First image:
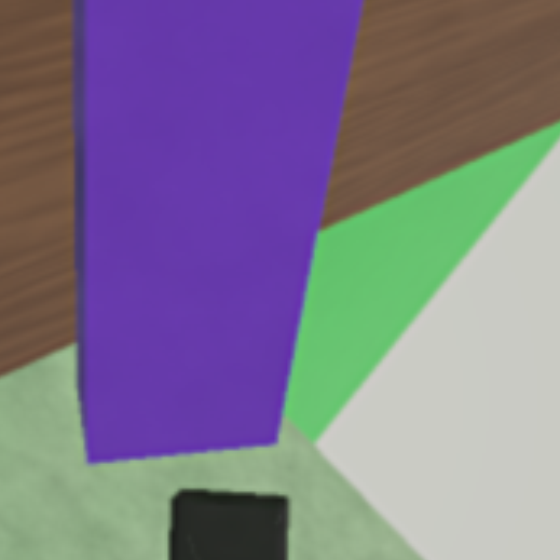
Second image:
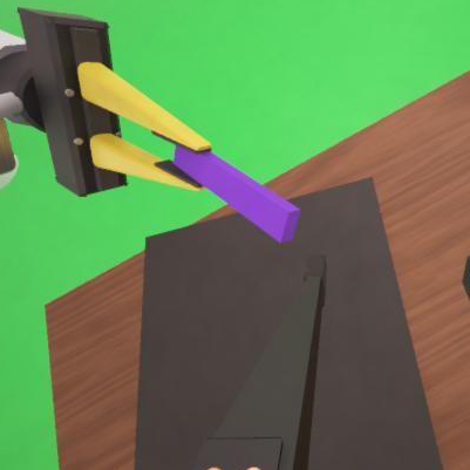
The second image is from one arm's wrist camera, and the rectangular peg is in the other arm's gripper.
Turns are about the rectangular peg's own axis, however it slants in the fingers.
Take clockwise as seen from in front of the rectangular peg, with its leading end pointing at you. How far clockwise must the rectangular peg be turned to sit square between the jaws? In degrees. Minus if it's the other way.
-9

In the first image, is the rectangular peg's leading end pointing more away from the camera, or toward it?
Away
